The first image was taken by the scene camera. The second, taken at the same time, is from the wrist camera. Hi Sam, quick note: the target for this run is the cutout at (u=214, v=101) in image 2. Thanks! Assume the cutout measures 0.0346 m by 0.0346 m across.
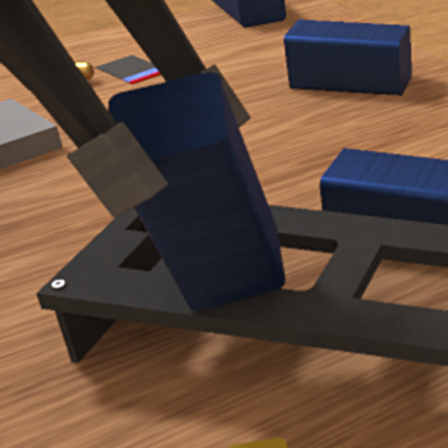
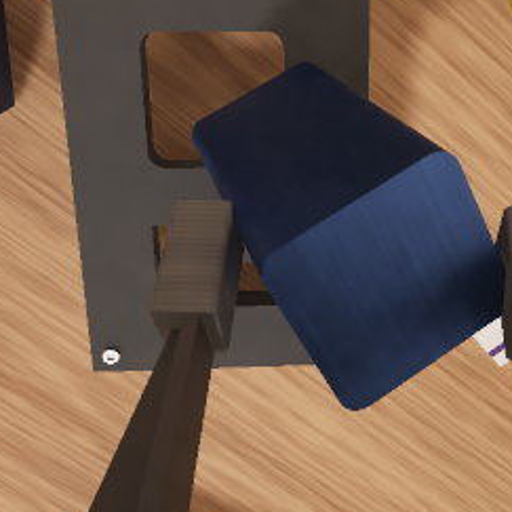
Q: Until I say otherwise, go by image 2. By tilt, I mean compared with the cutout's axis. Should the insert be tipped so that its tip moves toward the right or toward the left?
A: Its tip should move toward the right.
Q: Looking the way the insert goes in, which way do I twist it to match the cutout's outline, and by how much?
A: Clockwise, 27°
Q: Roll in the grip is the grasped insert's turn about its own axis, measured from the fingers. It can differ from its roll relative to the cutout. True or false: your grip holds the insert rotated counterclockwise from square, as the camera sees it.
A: True
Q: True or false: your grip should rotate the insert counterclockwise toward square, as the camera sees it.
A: False
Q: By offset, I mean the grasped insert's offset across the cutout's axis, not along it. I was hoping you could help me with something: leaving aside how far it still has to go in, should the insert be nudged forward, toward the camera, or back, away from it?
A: forward
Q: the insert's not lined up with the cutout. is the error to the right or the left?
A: to the right
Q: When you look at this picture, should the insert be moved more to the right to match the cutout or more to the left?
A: left
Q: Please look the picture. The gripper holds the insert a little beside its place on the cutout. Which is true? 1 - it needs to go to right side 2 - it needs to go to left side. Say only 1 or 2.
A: 2
